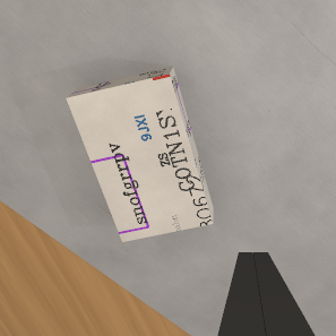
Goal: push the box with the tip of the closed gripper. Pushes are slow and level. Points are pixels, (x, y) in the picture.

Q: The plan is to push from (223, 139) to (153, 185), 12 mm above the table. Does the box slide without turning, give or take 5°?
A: No.
